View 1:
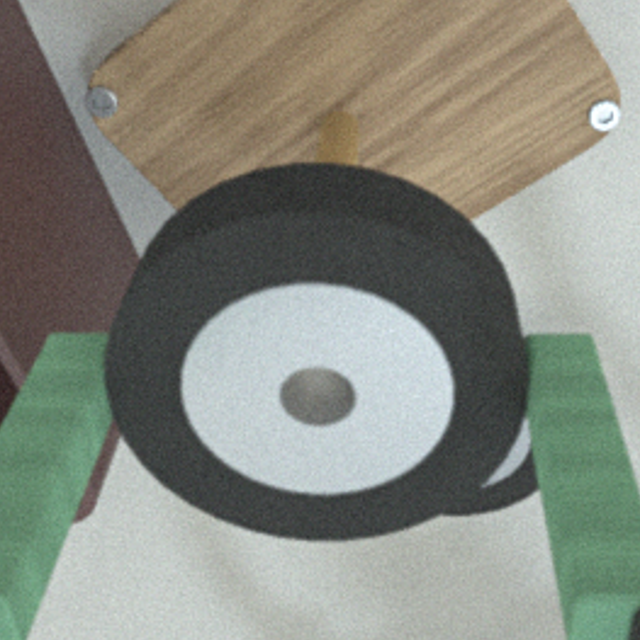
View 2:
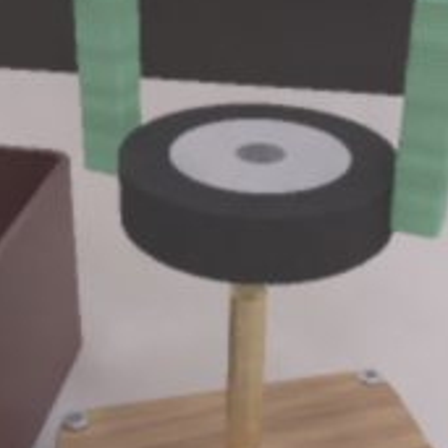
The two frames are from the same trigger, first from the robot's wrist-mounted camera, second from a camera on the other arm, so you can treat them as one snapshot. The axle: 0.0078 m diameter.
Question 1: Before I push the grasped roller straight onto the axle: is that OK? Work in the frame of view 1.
Not yet. Shift the grasped roller 1.3 mm left. Then guide it straight on.
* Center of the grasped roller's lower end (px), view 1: (324, 334)
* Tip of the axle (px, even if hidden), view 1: (322, 272)
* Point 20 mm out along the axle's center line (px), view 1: (312, 351)
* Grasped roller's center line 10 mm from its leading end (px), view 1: (319, 379)
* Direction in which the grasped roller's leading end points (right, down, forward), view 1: [0.00, -0.55, 0.84]
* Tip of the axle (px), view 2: (248, 287)
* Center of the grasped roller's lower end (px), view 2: (258, 216)
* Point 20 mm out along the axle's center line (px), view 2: (251, 199)
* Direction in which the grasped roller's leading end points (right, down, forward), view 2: [-0.05, 0.88, 0.48]
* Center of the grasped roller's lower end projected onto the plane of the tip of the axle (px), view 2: (255, 287)
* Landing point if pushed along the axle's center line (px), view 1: (331, 270)
